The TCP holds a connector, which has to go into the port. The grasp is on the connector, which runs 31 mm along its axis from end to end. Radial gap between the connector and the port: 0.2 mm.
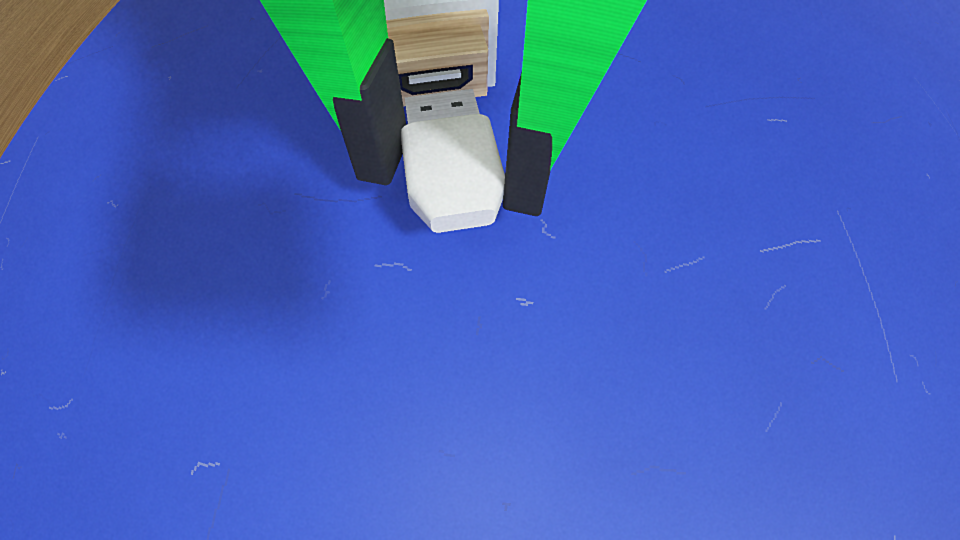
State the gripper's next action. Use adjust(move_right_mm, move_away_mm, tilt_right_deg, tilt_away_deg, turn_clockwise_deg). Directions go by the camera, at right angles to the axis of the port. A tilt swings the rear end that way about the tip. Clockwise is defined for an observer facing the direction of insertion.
adjust(0.0, 0.0, 0, 0, 0)
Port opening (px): (435, 80)
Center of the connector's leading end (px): (439, 100)
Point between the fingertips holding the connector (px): (453, 171)
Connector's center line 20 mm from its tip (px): (453, 173)
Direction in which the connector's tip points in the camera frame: [-0.17, -0.87, 0.46]
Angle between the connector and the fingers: 88 degrees

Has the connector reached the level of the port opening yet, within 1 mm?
No
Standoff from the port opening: 6.3 mm
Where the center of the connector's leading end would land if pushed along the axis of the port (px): (435, 80)
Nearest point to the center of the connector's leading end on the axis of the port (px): (439, 100)
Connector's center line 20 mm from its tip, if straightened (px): (453, 173)
